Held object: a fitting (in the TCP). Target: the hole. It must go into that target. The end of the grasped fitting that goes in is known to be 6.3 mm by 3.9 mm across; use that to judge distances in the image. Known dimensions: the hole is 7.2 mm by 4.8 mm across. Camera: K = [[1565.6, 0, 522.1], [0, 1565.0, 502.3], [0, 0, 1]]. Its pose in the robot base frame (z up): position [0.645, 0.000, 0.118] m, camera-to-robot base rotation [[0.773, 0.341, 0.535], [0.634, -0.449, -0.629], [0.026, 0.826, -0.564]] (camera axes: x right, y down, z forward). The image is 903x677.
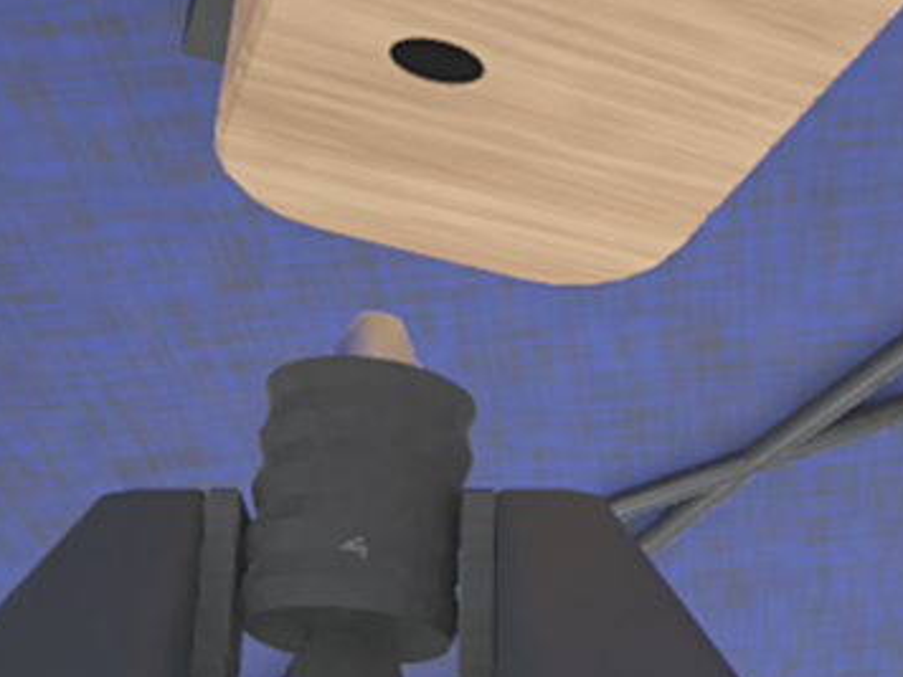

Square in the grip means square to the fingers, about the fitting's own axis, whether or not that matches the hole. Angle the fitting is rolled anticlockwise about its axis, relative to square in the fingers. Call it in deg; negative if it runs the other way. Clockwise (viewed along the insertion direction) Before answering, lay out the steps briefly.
Across its tip, its midline runs from (358, 314) to (401, 323)
Square in the fingers, that would run from (357, 318) to (402, 320)
So it's rolled about 20° clockwise
Answer: -20

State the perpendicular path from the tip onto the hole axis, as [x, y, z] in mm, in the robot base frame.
[0.1, 4.1, 0.8]

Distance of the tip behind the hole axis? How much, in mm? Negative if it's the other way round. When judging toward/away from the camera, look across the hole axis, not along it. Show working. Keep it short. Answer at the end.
Tip at (379, 319), hole at (437, 61)
Gap along the axis ≈ 19.4 mm
Pushed straight in, it lands at (403, 88)
Its miss has a component of 30.5 px away from the viewer
Scale that way ≈ 8.72 px/mm
Offset = 30.5 / 8.72 = 3.5 mm
Answer: +3.5

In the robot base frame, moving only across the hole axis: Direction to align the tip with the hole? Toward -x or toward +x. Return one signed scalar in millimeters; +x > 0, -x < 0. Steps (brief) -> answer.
Move to the right ≈ 2.3 mm, along [0.85, 0.53, 0.05]
Move away from the viewer ≈ -3.5 mm, along [0.53, -0.82, -0.21]
x: 2.3 × 0.85 + -3.5 × 0.53 = 0.1 mm
Answer: +0.1

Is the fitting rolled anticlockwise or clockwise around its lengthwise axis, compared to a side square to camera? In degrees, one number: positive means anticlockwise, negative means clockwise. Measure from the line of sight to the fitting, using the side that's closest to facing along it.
-12

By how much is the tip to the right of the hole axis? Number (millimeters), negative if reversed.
-2.3

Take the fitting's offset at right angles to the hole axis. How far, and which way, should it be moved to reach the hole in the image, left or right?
2.3 mm right

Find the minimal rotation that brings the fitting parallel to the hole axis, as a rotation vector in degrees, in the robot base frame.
[0, 0, 0]

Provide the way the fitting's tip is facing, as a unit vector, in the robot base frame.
[-0.07, 0.20, -0.98]

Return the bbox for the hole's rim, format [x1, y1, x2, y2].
[388, 36, 485, 84]

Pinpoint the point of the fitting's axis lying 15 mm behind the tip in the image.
(359, 520)

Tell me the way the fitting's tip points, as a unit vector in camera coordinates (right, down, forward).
[0.05, -0.92, 0.39]

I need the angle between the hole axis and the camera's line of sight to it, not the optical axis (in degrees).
52°

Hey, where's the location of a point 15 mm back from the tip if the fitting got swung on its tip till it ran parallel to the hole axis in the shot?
(359, 520)

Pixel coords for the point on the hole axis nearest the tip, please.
(415, 297)
